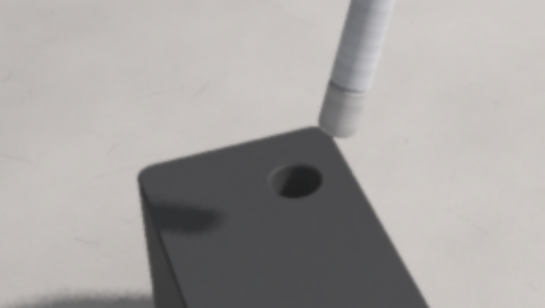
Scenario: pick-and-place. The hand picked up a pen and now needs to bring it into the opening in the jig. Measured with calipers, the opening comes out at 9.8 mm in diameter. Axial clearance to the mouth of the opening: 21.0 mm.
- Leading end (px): (336, 130)
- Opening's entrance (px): (295, 180)
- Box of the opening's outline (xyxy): [270, 163, 320, 197]
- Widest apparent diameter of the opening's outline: 50 px
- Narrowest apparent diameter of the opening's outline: 33 px
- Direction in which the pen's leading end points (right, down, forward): [-0.25, 0.90, 0.35]
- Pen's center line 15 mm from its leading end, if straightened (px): (334, 62)
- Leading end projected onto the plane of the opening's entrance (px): (339, 219)
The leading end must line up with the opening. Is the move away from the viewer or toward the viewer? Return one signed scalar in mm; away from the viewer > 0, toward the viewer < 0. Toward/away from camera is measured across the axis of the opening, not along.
12
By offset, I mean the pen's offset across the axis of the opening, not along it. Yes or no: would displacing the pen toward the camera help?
No
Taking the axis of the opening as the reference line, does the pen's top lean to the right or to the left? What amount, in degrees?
16° right
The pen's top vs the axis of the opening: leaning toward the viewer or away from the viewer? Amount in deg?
12° away
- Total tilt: 20°
